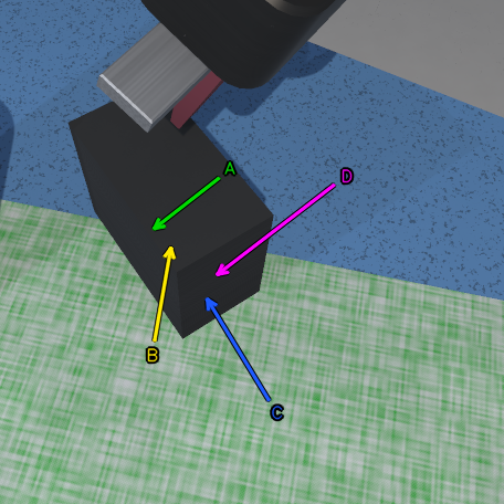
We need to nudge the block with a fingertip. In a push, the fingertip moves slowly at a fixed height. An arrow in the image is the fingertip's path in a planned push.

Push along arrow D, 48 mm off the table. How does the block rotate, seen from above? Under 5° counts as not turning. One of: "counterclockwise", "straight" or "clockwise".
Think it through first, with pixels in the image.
The push goes from (333, 185) to (217, 274).
In the image, it goes mostly left.
The center of mass is at (170, 213). Projected to the push's height, it's at (169, 198).
The push's line passes below the center of mass.
Pushing left, below the center of mass, turns it clockwise.
Answer: clockwise
